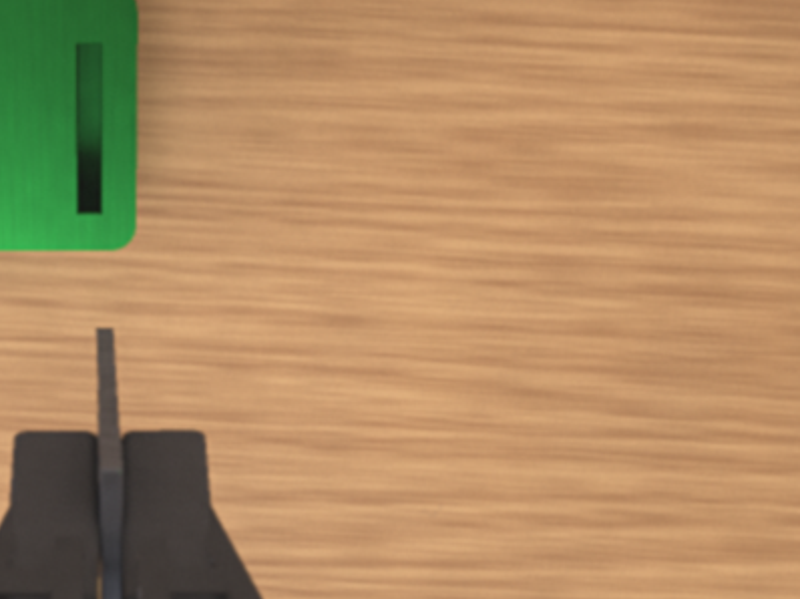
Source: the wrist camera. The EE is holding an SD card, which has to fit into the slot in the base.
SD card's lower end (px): [105, 417]
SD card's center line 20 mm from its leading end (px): [109, 508]
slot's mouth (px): [89, 131]

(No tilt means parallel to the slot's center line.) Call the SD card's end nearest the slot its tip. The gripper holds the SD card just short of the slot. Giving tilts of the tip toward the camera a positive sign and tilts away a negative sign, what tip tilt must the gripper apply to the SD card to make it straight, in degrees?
-2°

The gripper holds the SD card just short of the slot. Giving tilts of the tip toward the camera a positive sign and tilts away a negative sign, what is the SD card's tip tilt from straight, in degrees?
+2°
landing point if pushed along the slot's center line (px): [105, 287]

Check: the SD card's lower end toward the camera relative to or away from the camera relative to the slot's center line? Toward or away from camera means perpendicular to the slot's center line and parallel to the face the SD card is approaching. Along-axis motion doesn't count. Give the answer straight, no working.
away
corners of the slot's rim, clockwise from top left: [76, 44], [101, 44], [101, 213], [77, 213]
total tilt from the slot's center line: 3 degrees
